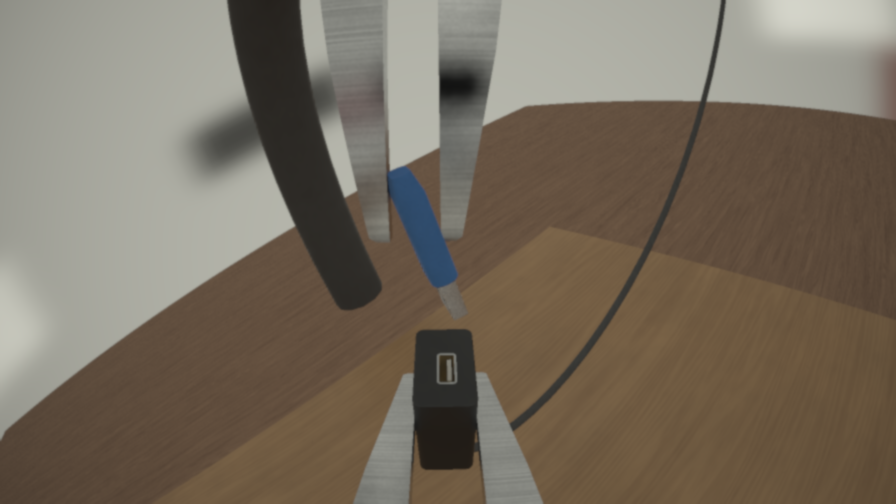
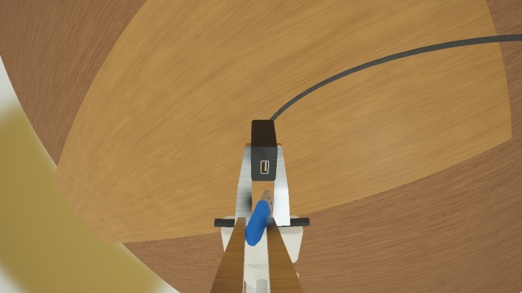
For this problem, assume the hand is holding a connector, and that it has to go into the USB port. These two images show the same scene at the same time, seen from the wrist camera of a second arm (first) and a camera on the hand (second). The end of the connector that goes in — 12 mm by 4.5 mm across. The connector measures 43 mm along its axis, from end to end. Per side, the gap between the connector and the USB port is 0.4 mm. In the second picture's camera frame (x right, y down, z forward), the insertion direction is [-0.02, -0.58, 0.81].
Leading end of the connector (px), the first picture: (454, 307)
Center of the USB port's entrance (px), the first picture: (446, 368)
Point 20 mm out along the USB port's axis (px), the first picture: (446, 324)
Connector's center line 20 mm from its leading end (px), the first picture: (430, 250)
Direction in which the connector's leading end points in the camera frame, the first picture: [0.33, 0.83, 0.46]
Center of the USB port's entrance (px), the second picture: (264, 167)
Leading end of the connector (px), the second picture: (269, 195)
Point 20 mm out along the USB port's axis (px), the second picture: (265, 184)
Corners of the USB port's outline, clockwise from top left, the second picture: (261, 161), (268, 161), (267, 173), (261, 173)
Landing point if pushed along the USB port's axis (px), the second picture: (267, 169)
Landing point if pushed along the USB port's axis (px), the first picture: (454, 373)
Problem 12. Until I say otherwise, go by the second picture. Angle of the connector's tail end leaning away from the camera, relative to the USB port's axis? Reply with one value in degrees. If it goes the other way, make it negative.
-3.6
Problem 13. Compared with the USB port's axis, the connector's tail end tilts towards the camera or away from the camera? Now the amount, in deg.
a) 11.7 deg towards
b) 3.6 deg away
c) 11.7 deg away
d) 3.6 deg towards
d
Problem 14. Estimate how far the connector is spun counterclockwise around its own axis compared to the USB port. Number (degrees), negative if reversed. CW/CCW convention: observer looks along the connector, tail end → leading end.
17.8
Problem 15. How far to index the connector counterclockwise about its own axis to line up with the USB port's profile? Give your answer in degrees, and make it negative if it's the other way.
-17.8
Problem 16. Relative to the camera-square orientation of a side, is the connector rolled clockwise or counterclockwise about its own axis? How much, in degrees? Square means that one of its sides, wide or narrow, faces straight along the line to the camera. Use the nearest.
30.9 deg counterclockwise
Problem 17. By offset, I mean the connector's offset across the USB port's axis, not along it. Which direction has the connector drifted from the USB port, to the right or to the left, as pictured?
It has drifted to the right.
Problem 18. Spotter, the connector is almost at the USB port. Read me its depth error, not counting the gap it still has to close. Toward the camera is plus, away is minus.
-3 mm
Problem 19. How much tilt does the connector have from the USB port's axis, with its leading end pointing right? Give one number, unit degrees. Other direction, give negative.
18.5
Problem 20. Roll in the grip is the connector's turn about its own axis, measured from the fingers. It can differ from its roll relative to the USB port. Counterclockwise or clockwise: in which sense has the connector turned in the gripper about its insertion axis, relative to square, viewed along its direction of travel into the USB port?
Counterclockwise
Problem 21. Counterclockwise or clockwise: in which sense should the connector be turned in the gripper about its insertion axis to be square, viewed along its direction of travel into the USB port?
Clockwise
